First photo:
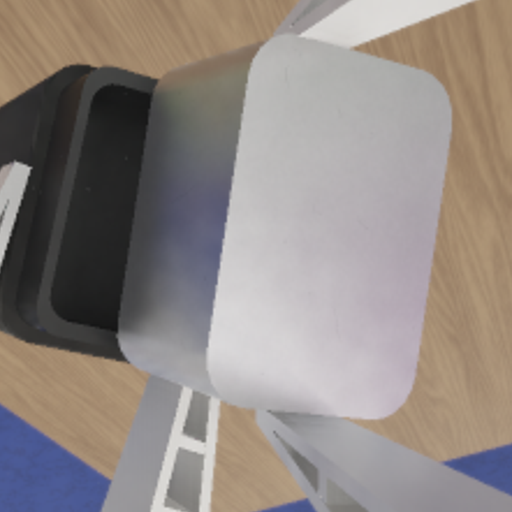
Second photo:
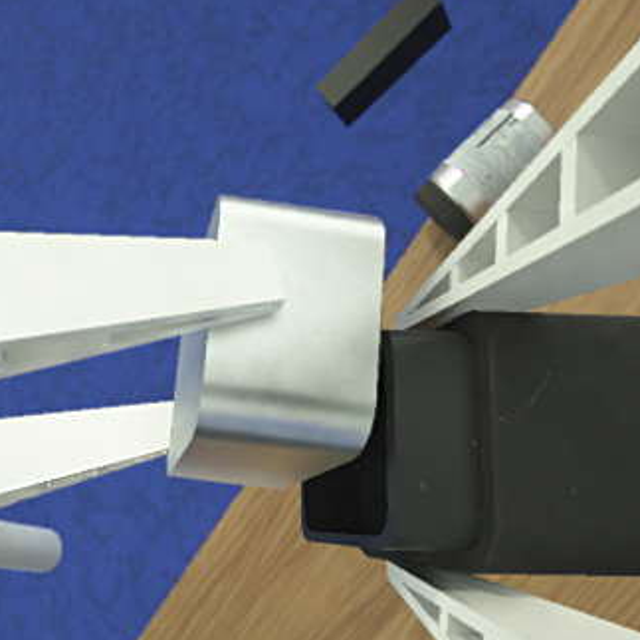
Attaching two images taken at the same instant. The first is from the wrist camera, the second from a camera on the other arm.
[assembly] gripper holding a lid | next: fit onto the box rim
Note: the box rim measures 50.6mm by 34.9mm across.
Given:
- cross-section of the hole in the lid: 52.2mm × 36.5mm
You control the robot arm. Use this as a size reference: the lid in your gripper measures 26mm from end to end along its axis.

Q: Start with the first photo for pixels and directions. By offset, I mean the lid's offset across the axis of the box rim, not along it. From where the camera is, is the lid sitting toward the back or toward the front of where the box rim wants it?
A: back
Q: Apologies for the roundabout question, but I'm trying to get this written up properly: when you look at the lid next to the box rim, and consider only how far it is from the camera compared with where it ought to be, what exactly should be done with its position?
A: Move it closer to the camera
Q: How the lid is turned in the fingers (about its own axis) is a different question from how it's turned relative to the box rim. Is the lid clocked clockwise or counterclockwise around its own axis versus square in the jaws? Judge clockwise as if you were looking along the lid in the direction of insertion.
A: Clockwise
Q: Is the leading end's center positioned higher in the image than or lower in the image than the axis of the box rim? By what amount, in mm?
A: 2.8 mm lower
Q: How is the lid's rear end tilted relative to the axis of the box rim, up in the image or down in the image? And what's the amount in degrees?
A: 2 degrees down
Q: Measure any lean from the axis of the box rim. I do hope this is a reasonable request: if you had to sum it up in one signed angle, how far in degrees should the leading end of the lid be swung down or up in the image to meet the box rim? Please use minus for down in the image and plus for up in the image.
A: -2°
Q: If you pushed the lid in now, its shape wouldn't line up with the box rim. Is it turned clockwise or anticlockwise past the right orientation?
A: It's turned anticlockwise past it.
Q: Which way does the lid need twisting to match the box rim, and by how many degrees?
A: Clockwise, 4°
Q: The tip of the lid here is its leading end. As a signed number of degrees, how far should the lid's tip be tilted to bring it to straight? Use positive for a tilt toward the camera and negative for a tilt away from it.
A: -5°
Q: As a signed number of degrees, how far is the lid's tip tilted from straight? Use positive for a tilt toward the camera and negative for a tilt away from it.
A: +5°
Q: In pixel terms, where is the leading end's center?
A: [227, 228]
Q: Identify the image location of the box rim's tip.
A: [146, 215]
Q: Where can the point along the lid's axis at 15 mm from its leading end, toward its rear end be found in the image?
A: [285, 231]
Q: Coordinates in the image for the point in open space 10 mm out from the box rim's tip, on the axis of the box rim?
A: [173, 214]
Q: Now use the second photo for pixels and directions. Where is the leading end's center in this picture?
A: [320, 374]
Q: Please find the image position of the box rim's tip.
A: [337, 451]
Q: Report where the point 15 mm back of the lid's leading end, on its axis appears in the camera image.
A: [244, 364]
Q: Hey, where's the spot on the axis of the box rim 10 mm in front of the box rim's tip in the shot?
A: [285, 450]
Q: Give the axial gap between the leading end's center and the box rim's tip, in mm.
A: 2.9
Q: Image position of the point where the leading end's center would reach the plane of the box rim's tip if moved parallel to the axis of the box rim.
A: [335, 375]
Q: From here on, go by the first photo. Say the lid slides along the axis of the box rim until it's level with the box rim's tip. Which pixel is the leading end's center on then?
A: [218, 228]
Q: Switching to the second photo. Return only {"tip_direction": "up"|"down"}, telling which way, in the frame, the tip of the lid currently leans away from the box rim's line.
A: {"tip_direction": "down"}
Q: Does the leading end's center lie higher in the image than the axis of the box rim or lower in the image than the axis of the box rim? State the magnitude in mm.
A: 14.6 mm higher
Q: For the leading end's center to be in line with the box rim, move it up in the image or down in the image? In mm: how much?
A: 14.6 mm down
